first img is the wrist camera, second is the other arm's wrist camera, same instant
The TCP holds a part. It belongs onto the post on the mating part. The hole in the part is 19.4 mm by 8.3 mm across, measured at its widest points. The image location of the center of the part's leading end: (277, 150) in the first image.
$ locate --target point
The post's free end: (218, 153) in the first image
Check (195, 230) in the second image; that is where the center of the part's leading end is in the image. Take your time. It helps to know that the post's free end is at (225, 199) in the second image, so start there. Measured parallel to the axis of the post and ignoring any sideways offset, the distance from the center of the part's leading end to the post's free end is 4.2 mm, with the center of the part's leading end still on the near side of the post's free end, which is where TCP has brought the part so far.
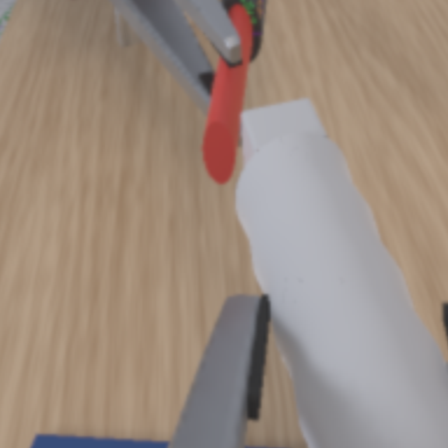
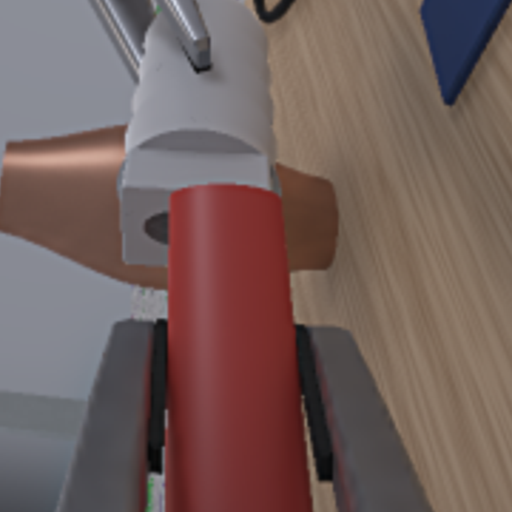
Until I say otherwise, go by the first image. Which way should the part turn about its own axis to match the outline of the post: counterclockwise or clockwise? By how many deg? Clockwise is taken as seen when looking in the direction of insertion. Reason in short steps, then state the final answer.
Across its leading end, its midline runs from (243, 157) to (310, 142)
Matched to the post, that would run from (243, 157) to (310, 142)
So it's rolled about 0°
Answer: 0°

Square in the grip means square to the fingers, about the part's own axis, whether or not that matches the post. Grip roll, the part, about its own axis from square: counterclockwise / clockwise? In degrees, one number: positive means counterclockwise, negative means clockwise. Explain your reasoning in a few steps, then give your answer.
Across its leading end, its midline runs from (243, 157) to (310, 142)
Square in the fingers, that would run from (243, 157) to (310, 142)
So it's rolled about 0°
Answer: 0

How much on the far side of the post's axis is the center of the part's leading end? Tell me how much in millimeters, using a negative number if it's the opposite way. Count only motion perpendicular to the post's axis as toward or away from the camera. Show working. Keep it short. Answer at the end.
The first image: leading end at (277, 150), post at (218, 153)
The second image: leading end at (195, 230), post at (225, 199)
Let g be the gap along the axis, d the offset away from the first image's camera, and s the offset to the right in the first image
s ≈ 13.6 mm
In the first image it looks -2.9 mm out along the axis: 0.67 g + 0.74 d - 0.04 s = -2.9
In the second image it looks -5.6 mm across the axis (right is positive): 0.99 d + 0.11 s = -5.6
Solving: g = 4.4 mm, d = -7.2 mm
Answer: -7.2
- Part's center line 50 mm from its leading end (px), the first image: (355, 350)
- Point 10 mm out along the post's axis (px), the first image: (213, 184)
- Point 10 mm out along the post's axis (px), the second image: (223, 150)
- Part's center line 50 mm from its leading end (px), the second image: (203, 92)
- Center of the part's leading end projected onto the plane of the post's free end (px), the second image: (196, 251)
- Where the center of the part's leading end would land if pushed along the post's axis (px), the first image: (278, 137)
